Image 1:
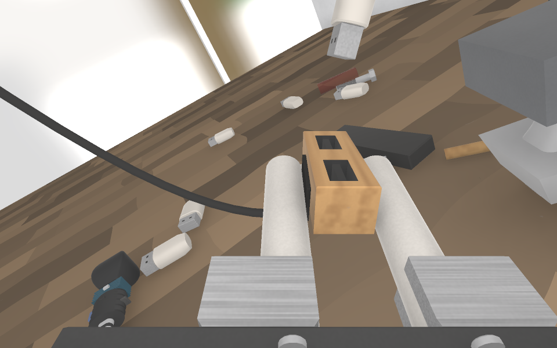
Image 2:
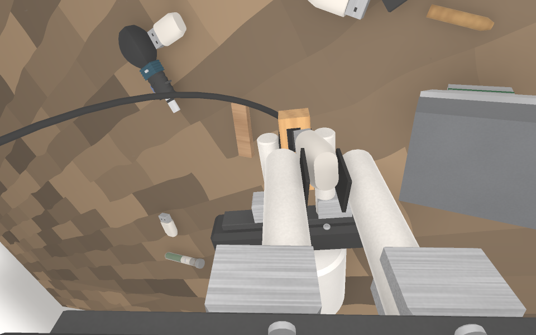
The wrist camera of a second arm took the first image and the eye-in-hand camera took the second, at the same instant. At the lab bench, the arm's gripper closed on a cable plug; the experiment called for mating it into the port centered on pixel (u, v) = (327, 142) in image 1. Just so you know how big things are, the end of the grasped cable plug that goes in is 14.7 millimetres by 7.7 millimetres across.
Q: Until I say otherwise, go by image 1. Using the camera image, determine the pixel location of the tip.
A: (340, 57)
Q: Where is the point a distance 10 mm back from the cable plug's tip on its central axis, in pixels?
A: (347, 27)
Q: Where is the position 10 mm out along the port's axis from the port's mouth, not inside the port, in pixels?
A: (329, 116)
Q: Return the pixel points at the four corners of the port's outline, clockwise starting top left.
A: (314, 135), (335, 135), (342, 149), (319, 149)
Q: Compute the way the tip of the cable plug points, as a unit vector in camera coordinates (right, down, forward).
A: [-0.20, 0.92, 0.34]
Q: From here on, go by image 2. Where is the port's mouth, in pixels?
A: (294, 140)
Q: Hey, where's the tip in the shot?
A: (302, 144)
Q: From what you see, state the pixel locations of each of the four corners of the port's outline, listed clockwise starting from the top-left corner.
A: (286, 128), (300, 127), (302, 151), (288, 152)
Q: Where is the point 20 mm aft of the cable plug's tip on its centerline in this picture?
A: (314, 157)
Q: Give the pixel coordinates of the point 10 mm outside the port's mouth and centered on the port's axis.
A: (295, 147)
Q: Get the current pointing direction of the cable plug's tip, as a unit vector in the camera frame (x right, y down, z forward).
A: [-0.14, -0.36, 0.92]
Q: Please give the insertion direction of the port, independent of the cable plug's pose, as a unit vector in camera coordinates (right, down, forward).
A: [0.05, -0.48, 0.88]
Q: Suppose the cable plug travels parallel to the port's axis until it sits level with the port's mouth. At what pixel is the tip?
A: (300, 122)
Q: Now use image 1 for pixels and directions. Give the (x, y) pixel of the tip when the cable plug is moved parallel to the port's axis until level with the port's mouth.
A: (333, 133)
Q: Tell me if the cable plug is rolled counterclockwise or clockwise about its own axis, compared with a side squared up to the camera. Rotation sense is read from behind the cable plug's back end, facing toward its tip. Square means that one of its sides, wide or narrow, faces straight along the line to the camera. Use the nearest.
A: Counterclockwise
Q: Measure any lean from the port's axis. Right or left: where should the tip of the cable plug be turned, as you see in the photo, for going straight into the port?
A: right
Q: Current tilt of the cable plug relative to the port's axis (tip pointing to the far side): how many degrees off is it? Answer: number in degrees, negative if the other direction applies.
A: -8
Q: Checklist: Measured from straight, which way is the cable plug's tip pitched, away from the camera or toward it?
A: The tip is pitched 8° toward the camera.
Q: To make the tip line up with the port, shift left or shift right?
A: Left
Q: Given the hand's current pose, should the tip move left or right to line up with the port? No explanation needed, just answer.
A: Left
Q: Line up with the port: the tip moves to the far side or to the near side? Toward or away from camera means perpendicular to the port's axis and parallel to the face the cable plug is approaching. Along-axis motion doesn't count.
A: Near side
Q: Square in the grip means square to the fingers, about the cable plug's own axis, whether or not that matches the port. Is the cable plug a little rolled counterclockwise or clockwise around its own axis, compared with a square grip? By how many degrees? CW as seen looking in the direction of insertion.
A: 8 deg counterclockwise
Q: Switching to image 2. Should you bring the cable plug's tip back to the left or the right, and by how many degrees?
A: The right, 12°
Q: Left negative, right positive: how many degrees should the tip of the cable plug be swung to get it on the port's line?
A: 12°
